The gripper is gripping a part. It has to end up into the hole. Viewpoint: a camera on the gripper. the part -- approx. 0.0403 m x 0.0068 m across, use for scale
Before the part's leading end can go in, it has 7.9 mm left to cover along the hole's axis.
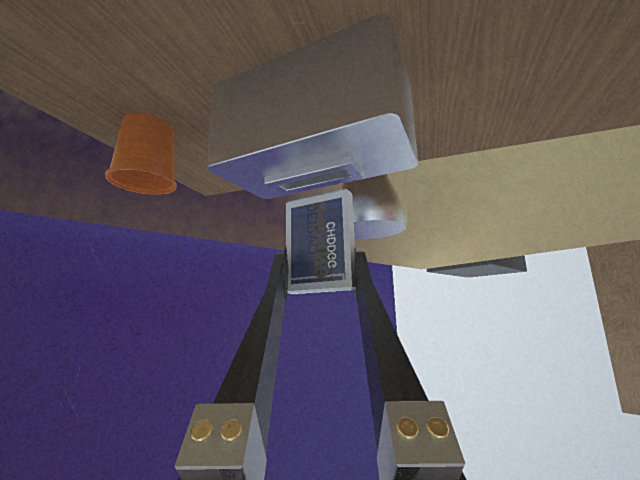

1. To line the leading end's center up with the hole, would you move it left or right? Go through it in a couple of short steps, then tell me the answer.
Leading end at (317, 196), hole at (313, 180)
Gap along the axis ≈ 7.9 mm
Pushed straight in, it lands at (317, 183)
Its miss has a component of 3.7 px right
Scale that way ≈ 1.71 px/mm
Offset = 3.7 / 1.71 = 2.2 mm
Answer: Left
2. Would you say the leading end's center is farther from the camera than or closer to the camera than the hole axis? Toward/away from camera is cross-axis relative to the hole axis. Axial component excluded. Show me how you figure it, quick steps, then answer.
Leading end at (317, 196), hole at (313, 180)
Gap along the axis ≈ 7.9 mm
Pushed straight in, it lands at (317, 183)
Its miss has a component of 3.1 px farther from the camera
Scale that way ≈ 0.7 px/mm
Offset = 3.1 / 0.7 = 4.4 mm
Answer: Farther
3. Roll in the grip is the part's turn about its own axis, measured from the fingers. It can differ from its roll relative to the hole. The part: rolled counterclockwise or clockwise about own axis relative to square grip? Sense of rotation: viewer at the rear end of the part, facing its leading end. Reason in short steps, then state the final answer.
Across its leading end, its midline runs from (290, 202) to (347, 189)
Square in the fingers, that would run from (285, 197) to (350, 195)
So it's rolled about 28° counterclockwise
Answer: Counterclockwise
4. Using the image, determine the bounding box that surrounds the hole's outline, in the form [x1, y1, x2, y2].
[278, 170, 351, 190]
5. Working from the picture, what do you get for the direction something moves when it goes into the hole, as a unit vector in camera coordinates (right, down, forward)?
[-0.02, -0.97, 0.23]
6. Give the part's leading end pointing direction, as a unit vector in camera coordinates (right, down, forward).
[-0.03, -0.97, 0.23]
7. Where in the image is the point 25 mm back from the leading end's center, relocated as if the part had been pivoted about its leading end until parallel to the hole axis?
(318, 237)
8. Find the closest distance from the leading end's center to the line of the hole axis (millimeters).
4.9
